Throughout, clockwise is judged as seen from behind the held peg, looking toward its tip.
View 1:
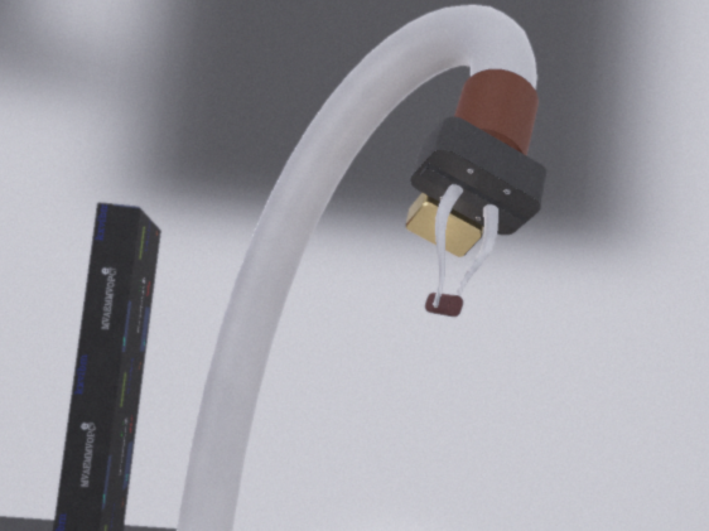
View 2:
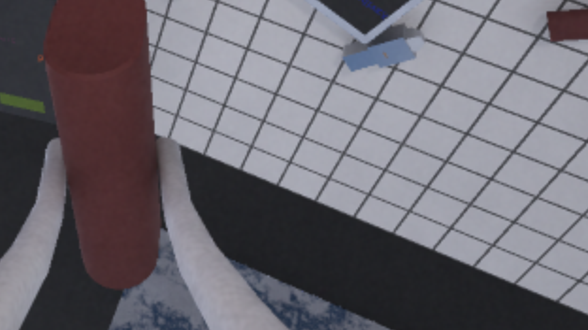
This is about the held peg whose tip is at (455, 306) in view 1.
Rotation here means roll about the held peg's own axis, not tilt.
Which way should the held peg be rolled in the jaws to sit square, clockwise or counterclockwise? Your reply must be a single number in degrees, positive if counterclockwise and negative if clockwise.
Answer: 7
